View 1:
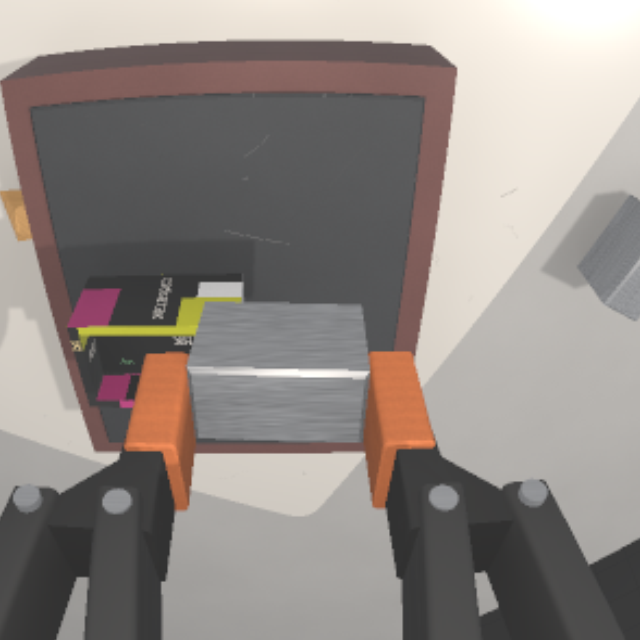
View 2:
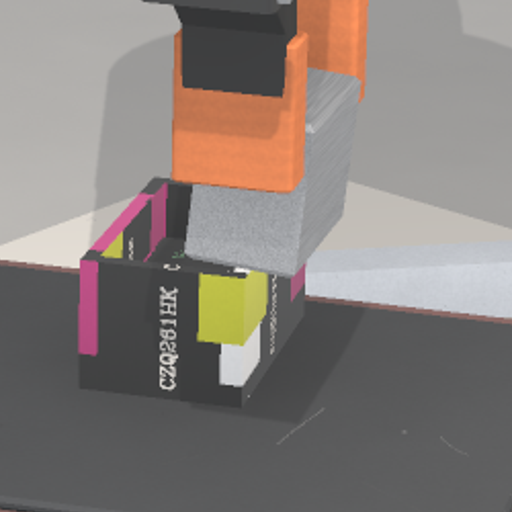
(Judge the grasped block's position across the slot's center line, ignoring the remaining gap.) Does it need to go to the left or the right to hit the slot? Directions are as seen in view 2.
left
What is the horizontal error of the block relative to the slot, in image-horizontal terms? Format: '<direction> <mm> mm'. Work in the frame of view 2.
right 12 mm
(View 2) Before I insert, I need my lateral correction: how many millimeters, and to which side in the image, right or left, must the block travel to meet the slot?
12 mm, left
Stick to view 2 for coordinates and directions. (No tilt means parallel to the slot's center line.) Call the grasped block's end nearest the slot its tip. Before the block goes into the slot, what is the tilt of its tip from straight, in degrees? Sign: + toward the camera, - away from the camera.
+2°
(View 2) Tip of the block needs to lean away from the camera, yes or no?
Yes
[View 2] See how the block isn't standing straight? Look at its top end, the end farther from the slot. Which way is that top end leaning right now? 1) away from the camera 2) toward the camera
1
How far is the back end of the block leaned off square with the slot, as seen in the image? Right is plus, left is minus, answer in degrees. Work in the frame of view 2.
6°
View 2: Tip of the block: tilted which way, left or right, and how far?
6° to the left
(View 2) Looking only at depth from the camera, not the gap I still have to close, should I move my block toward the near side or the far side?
Toward the far side.
